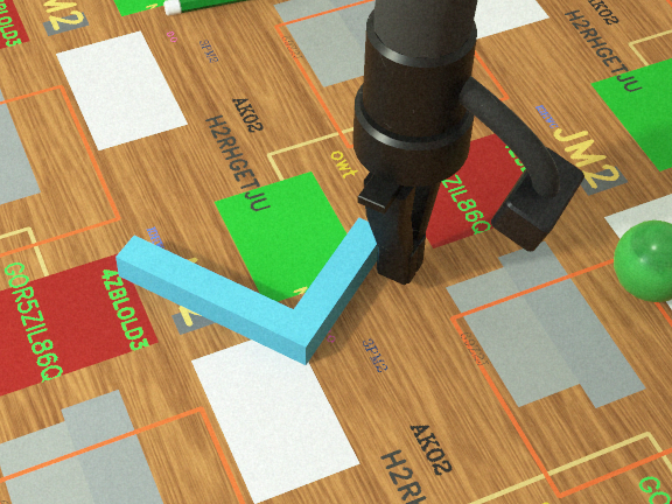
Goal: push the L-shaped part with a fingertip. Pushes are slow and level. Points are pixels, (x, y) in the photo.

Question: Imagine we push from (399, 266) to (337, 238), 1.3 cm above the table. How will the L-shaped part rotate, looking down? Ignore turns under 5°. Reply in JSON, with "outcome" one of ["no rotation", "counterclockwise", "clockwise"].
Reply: {"outcome": "counterclockwise"}
